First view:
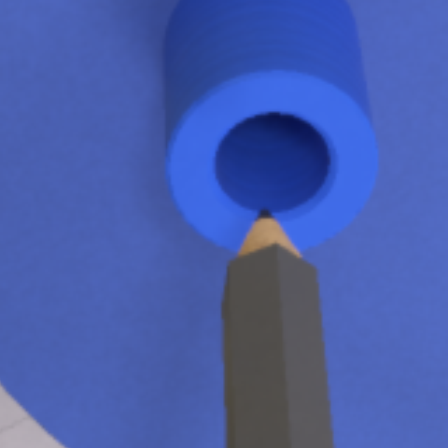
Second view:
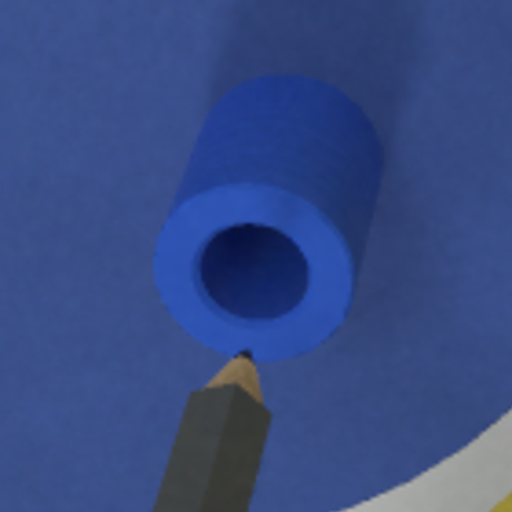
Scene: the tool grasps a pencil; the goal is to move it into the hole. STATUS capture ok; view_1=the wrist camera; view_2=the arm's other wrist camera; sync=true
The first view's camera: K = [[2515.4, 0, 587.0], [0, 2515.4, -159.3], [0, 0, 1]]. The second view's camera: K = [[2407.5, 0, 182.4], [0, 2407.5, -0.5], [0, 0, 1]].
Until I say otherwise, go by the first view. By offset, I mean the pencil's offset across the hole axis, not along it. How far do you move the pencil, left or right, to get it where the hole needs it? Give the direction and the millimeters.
1.0 mm right
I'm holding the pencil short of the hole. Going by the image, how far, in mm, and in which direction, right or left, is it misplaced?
1.0 mm, left
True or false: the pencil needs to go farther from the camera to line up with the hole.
True
